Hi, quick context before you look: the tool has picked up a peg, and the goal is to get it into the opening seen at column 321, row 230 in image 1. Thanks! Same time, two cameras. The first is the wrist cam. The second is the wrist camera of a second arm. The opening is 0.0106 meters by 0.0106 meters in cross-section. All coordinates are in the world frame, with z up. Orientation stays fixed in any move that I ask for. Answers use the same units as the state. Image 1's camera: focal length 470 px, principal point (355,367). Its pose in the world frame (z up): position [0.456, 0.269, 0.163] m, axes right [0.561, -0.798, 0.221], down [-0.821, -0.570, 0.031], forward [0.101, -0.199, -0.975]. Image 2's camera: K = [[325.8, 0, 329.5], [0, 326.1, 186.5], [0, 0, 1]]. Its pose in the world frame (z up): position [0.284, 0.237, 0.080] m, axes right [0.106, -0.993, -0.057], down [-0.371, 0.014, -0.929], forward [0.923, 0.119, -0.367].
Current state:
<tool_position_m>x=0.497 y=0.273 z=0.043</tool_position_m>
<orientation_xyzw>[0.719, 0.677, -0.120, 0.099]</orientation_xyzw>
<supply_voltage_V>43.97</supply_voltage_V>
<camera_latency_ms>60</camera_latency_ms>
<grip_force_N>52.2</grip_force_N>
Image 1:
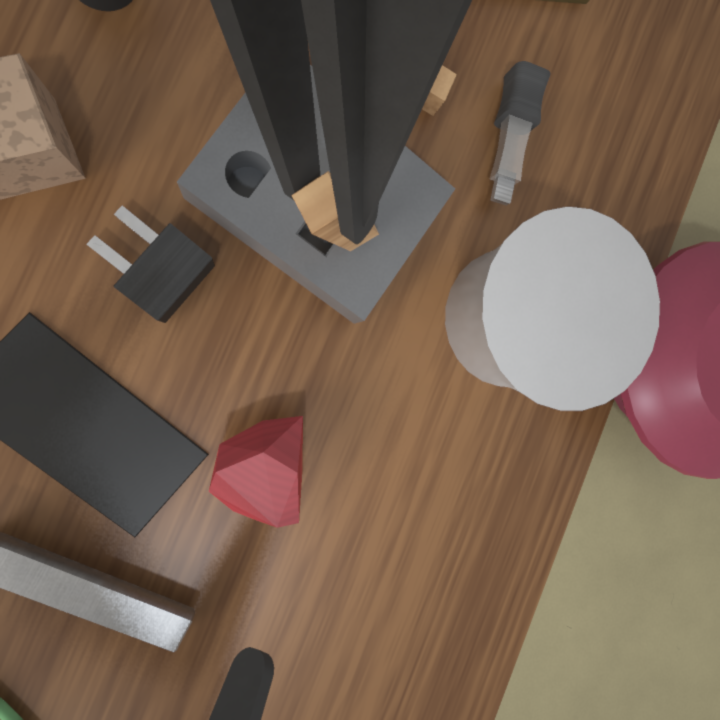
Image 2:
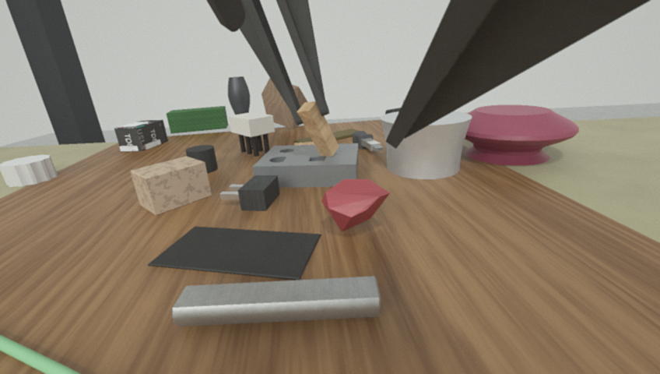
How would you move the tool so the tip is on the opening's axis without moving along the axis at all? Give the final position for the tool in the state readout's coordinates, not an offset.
x=0.490 y=0.281 z=0.043
